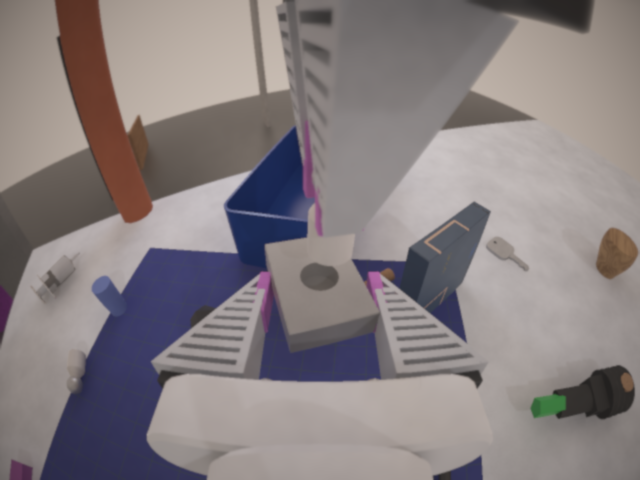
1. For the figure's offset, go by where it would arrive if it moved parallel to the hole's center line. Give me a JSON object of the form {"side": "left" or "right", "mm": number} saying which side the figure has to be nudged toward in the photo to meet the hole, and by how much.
{"side": "left", "mm": 3.4}
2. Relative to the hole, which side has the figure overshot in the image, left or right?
Right
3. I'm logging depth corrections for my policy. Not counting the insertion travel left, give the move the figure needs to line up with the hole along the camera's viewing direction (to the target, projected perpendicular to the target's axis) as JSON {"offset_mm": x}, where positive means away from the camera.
{"offset_mm": 11.8}
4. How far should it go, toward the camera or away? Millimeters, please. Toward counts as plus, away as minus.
-11.8 mm
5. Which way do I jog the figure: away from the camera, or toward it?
away
